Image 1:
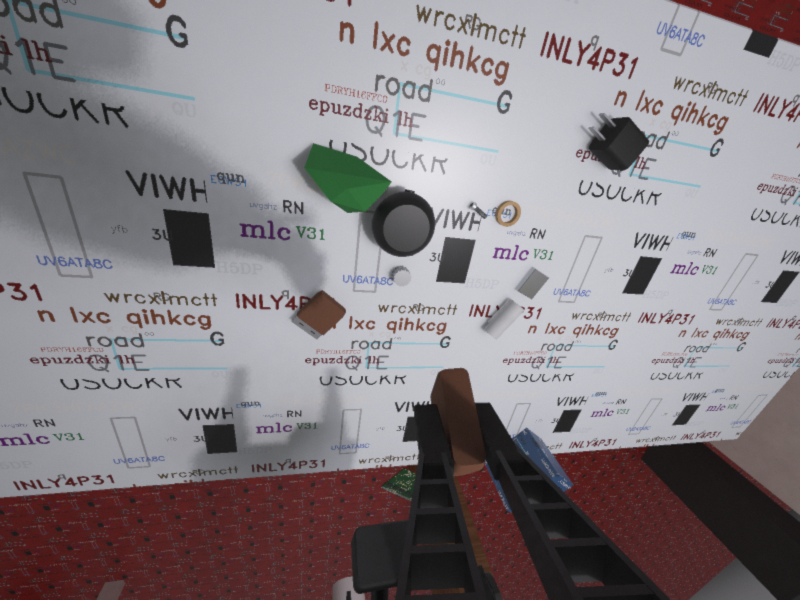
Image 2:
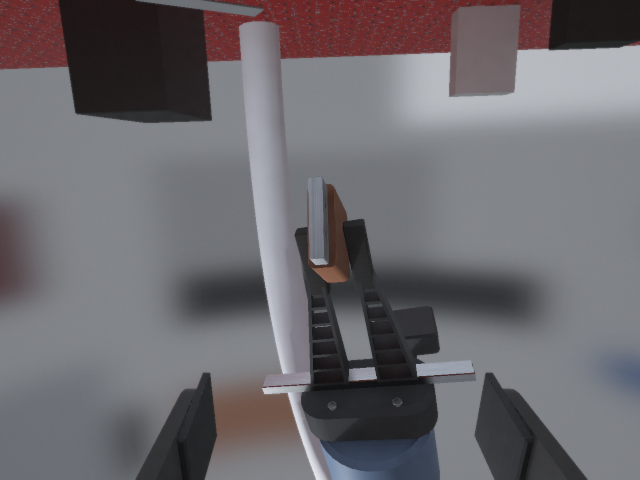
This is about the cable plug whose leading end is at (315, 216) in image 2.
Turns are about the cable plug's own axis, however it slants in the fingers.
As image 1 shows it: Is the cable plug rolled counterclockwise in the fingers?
yes

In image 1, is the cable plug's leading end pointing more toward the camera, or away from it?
away
